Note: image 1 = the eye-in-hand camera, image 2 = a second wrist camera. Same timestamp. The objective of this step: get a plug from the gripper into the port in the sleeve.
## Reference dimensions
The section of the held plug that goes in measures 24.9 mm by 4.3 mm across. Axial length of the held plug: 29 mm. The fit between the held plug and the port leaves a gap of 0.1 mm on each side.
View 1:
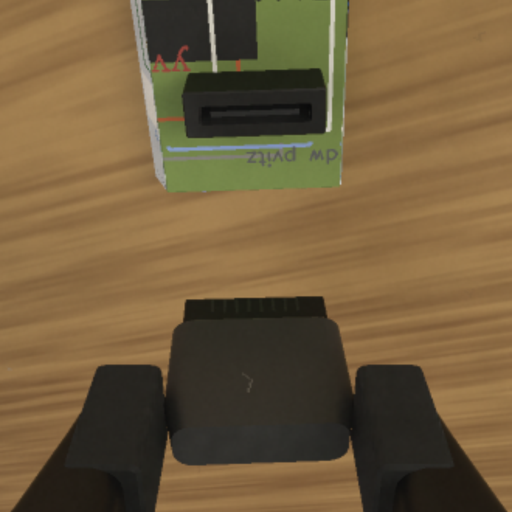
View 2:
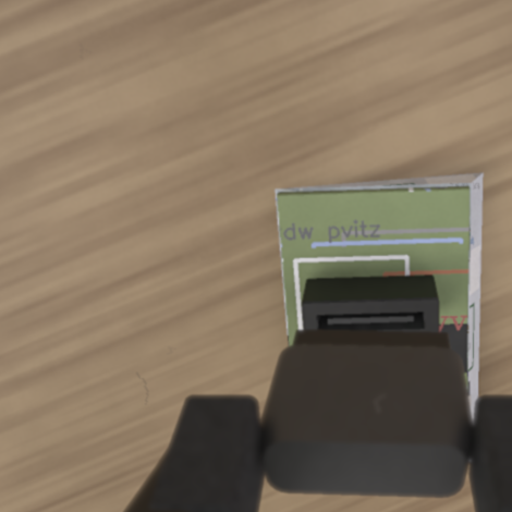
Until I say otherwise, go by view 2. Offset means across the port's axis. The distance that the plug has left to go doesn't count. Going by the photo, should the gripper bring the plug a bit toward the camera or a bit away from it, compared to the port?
A bit away from the camera, 19 mm.
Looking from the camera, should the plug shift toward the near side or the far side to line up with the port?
Far side
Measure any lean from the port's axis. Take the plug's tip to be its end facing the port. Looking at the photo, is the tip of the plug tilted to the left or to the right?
To the right.
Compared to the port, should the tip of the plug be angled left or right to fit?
Left.
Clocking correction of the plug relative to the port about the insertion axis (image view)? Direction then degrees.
CCW 2 deg
